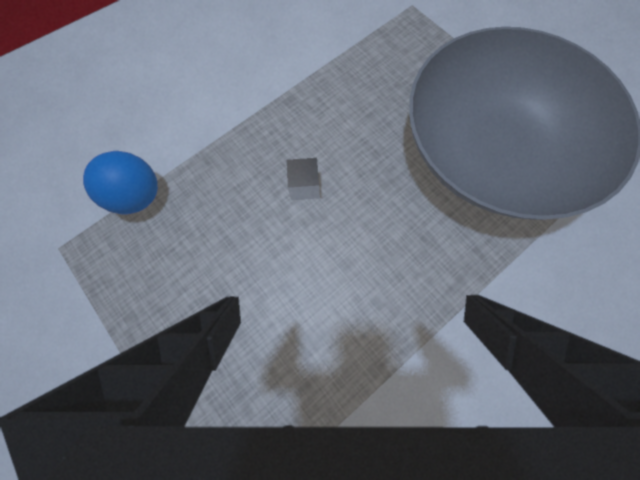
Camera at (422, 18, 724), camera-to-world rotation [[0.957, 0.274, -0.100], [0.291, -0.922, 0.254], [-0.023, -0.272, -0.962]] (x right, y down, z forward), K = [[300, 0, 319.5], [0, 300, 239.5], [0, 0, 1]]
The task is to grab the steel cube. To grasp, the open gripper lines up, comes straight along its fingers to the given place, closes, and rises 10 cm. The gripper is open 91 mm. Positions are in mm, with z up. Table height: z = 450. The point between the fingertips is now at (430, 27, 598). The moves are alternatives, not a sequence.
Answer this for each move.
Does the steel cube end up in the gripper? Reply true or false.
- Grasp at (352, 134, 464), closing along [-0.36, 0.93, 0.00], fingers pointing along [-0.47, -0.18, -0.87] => true
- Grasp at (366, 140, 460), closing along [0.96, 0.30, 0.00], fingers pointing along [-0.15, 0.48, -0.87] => true
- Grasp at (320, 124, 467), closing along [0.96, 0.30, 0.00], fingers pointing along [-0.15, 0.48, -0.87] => false
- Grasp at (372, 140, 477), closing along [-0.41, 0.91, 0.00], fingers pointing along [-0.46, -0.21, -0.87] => true
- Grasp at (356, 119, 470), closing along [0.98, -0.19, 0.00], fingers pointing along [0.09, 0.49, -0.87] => false
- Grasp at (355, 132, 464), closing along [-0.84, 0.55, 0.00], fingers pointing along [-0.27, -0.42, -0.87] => true
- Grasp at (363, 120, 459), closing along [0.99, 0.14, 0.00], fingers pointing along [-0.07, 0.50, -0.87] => false
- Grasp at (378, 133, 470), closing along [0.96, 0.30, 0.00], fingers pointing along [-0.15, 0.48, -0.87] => true
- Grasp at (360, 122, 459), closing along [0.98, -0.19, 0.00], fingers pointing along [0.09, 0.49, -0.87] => false
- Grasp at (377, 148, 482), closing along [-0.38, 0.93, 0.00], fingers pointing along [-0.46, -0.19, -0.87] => false
